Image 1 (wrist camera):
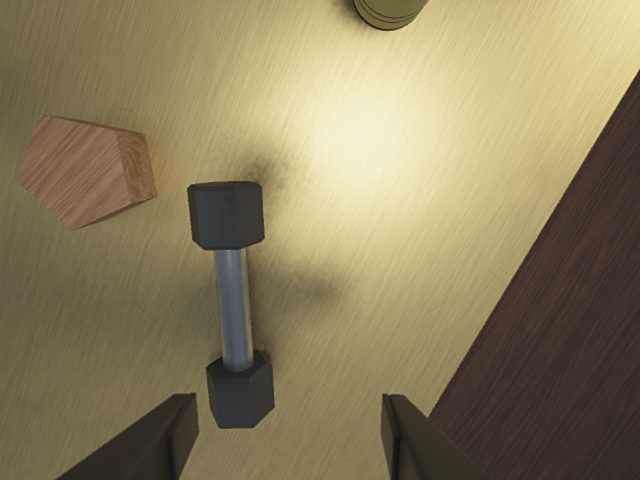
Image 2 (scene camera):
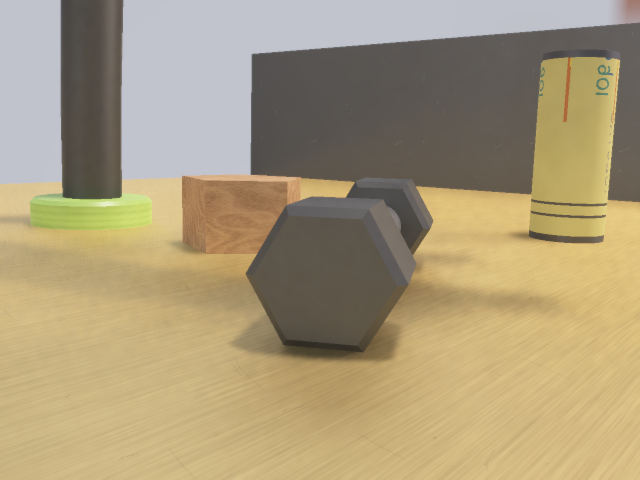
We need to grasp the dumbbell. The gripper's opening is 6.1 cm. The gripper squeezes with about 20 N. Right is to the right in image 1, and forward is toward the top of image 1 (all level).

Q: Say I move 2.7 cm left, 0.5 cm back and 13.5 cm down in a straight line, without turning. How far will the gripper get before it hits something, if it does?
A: All the way
